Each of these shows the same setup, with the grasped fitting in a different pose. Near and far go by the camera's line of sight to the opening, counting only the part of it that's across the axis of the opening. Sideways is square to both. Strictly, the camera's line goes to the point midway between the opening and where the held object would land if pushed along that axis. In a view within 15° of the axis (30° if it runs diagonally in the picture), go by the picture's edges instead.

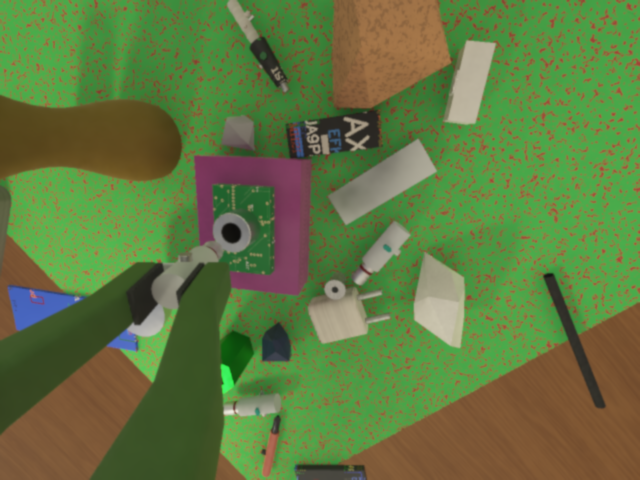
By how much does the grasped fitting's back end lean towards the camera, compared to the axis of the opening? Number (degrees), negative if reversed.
8

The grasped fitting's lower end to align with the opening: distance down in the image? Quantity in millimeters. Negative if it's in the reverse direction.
-3.3

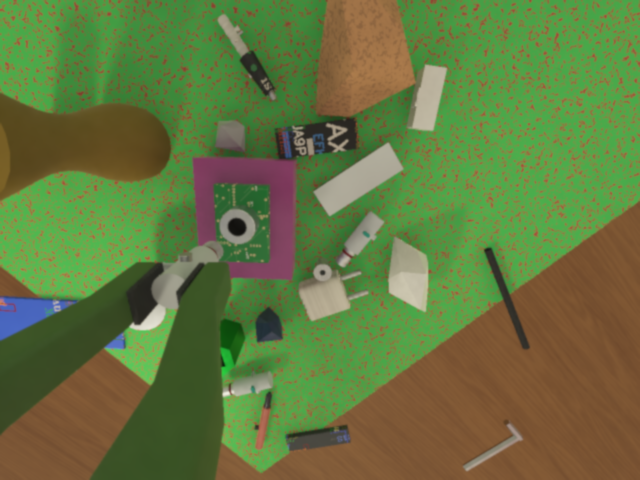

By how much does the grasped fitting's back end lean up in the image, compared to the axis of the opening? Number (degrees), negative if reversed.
0

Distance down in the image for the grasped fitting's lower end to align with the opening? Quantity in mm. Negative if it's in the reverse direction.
0.0

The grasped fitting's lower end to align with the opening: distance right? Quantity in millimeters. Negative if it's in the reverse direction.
0.0

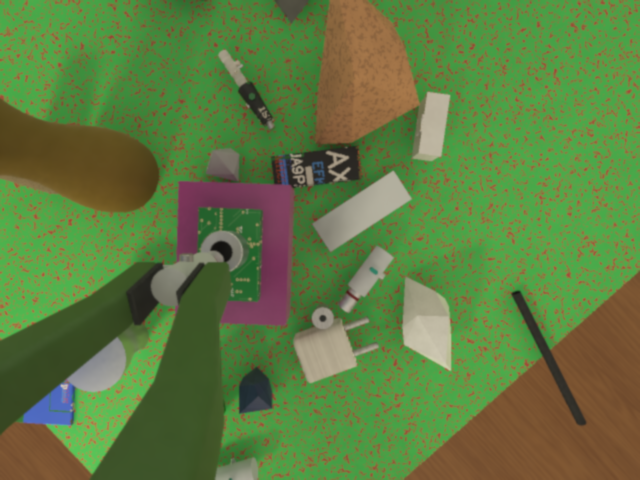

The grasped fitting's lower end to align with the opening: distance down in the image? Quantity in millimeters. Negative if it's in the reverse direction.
-3.5
